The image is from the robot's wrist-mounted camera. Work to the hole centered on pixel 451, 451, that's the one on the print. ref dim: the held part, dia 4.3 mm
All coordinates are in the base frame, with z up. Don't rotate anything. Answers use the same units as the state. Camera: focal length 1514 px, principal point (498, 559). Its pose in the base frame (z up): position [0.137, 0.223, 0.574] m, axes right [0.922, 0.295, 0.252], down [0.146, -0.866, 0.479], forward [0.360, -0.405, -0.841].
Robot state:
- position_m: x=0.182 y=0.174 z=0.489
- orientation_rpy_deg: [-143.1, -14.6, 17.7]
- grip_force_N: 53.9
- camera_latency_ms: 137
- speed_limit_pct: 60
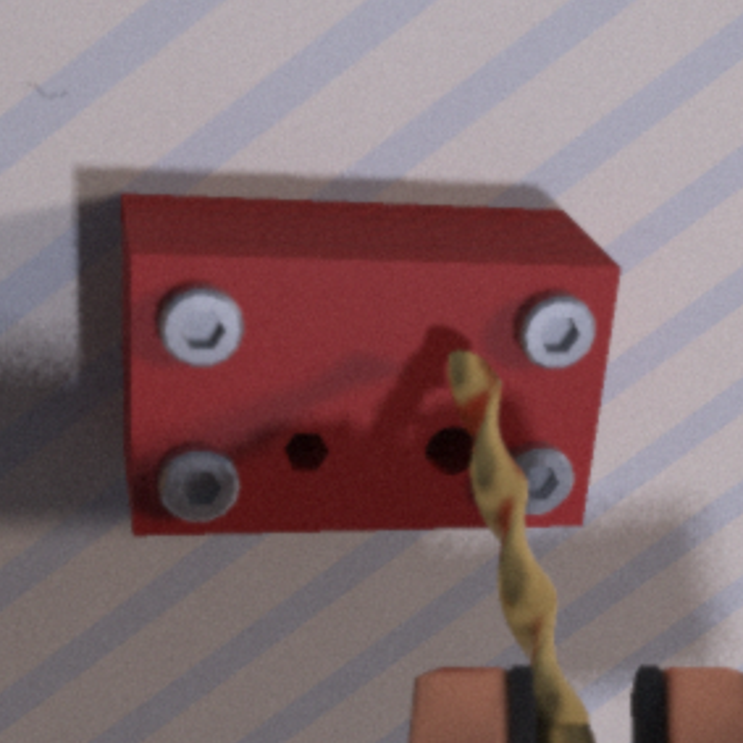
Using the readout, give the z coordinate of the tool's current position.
0.489

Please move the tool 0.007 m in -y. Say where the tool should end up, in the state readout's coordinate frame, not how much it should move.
x=0.182 y=0.167 z=0.489

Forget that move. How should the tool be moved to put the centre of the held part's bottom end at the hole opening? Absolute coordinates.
x=0.184 y=0.164 z=0.485

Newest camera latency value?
137 ms
